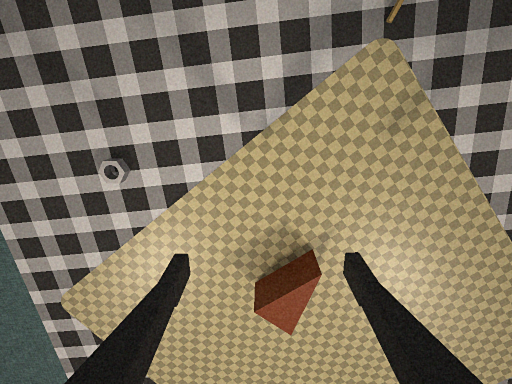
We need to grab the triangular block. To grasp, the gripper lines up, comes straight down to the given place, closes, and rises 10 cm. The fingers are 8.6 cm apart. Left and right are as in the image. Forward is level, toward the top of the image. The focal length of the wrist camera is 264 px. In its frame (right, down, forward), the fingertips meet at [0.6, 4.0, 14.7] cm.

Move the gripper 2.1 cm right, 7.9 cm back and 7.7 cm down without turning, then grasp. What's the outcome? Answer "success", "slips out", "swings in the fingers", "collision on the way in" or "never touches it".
success
